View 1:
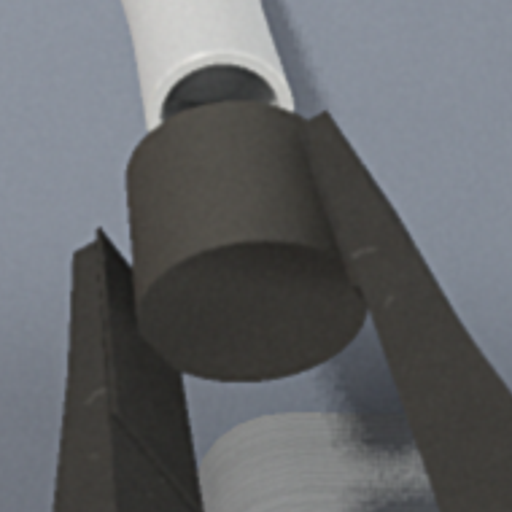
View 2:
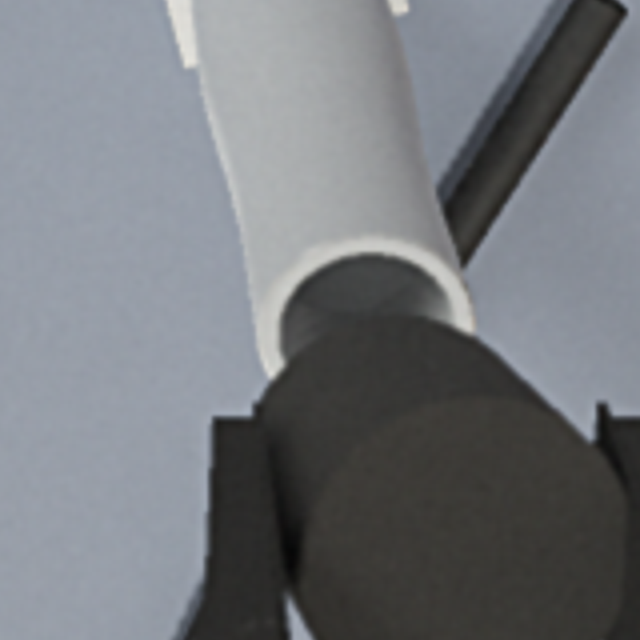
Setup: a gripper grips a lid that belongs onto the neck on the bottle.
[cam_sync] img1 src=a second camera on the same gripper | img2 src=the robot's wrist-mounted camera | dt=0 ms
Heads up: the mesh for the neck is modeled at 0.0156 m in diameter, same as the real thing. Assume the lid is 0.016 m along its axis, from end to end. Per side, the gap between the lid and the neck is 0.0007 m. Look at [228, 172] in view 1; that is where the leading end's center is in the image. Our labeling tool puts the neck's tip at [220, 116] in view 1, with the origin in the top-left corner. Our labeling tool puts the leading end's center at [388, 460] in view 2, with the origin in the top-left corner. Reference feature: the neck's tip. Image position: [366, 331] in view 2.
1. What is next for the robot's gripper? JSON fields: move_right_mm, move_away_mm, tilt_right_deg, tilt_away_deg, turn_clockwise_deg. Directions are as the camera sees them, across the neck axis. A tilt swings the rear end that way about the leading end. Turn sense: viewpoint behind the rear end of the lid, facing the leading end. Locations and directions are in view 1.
{"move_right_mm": 0.5, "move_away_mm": 1.9, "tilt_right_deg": 3, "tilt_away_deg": -15, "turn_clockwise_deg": 0}
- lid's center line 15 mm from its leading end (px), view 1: [249, 301]
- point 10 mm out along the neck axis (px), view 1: [233, 168]
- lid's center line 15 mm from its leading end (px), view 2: [459, 552]
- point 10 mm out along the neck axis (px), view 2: [385, 407]
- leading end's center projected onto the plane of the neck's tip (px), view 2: [363, 355]
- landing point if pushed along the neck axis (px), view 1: [211, 102]
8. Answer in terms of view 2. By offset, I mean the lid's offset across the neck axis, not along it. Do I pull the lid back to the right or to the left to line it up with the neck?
right
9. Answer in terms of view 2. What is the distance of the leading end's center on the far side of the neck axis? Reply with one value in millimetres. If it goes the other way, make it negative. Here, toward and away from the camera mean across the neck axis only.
+1.8
